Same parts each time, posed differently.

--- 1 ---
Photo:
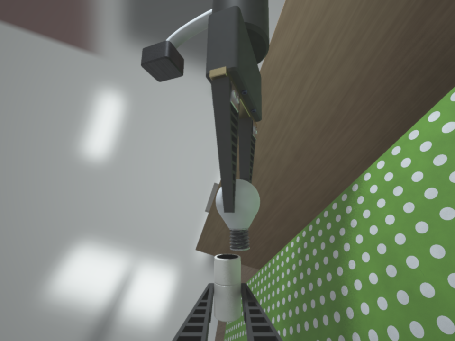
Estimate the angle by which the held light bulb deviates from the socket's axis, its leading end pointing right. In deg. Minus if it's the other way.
2
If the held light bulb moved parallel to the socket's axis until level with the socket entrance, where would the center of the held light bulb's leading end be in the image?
(240, 257)

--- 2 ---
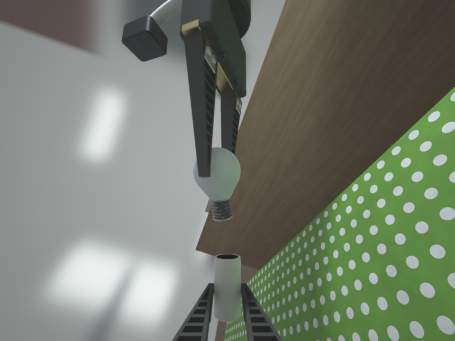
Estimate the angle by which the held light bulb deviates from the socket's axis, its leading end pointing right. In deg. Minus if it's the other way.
7
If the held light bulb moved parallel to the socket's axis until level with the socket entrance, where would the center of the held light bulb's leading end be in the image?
(222, 259)

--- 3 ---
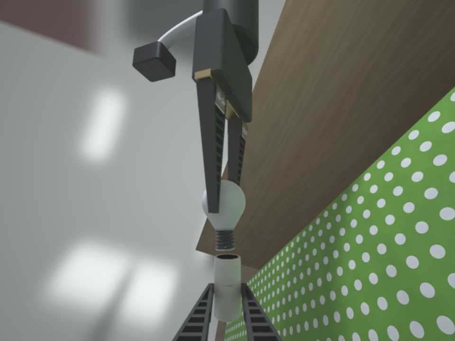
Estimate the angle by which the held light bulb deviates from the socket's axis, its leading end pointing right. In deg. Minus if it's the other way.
2
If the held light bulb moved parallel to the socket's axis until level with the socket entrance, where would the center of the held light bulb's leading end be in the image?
(225, 257)

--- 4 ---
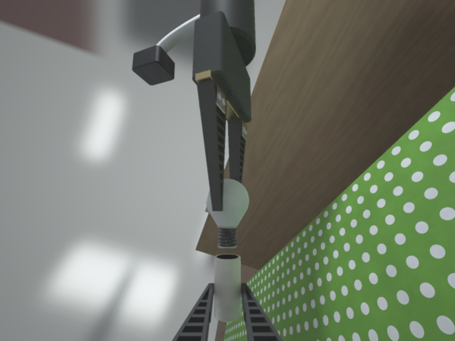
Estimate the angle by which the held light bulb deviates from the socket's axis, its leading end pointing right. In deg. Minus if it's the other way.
0
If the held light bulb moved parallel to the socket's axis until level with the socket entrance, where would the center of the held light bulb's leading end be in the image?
(227, 256)

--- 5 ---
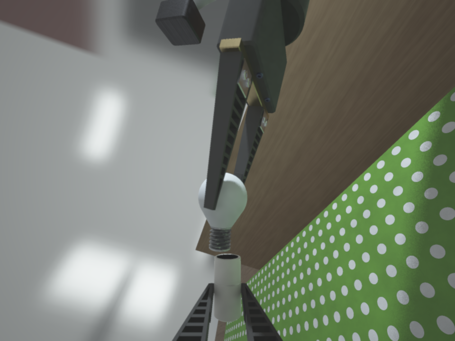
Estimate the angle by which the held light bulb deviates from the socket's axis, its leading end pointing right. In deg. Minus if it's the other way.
-3
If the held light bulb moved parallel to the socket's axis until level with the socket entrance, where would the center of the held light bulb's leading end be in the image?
(219, 261)

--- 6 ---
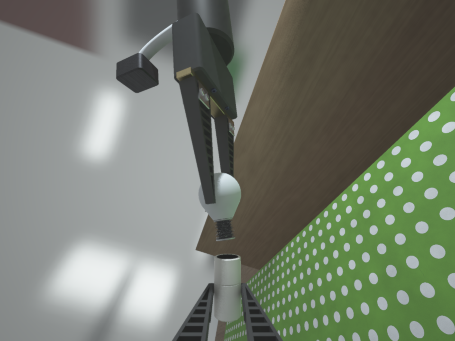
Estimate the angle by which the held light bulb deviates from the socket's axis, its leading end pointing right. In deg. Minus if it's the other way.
8
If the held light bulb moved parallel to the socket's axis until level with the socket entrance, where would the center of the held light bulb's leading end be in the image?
(225, 257)
